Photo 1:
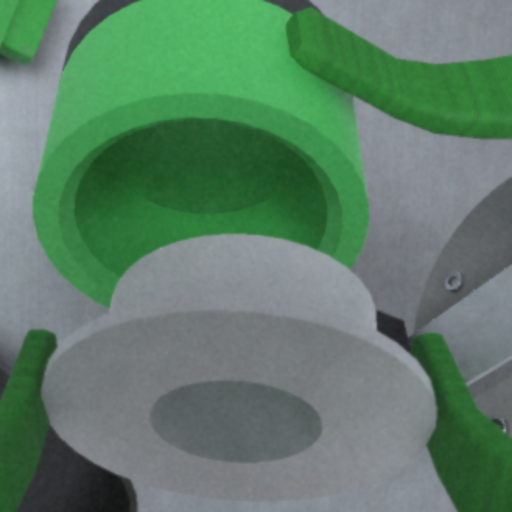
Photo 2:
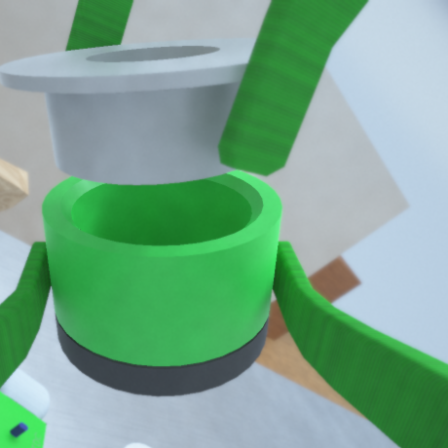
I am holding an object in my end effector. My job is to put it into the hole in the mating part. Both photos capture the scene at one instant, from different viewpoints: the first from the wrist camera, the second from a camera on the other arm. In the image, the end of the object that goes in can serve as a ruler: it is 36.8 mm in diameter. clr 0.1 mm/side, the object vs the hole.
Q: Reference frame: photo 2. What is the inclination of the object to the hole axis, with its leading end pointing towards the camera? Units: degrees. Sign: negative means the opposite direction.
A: 2

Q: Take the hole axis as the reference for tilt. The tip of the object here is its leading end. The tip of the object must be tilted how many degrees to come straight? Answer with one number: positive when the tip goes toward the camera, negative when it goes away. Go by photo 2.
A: -2°

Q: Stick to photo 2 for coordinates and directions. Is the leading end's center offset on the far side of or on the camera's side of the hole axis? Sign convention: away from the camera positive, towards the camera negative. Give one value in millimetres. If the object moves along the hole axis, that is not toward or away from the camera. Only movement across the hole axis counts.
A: -7.8

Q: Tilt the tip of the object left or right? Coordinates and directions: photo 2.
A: Left

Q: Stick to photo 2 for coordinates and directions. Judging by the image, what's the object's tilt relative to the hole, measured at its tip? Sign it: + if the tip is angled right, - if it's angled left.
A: 3°

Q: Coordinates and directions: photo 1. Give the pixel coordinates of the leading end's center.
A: [242, 322]

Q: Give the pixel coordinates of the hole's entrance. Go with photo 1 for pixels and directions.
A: [200, 232]

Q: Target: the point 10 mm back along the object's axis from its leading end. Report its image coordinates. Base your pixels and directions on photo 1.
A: [237, 383]

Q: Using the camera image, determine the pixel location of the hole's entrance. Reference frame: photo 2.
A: [161, 197]

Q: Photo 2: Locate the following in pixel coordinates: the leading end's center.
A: [158, 149]

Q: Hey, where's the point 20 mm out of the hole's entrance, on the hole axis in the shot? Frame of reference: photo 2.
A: [160, 98]

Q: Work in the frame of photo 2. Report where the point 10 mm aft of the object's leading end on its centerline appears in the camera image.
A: [154, 91]

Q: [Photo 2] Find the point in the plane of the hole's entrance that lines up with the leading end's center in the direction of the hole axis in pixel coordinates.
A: [158, 213]

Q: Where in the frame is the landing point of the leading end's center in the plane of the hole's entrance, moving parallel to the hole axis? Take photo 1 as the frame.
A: [241, 254]

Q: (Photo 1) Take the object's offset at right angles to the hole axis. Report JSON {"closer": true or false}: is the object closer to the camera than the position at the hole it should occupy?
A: {"closer": false}

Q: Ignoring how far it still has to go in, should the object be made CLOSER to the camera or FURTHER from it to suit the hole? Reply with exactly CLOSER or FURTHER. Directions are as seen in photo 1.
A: CLOSER
